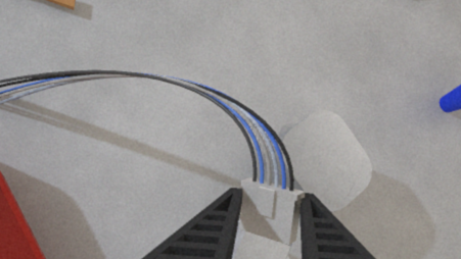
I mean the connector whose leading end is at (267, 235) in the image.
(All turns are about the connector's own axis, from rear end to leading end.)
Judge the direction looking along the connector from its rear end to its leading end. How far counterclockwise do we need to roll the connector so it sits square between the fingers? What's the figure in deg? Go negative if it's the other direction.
28
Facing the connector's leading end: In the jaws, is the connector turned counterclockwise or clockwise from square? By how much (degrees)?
28° counterclockwise
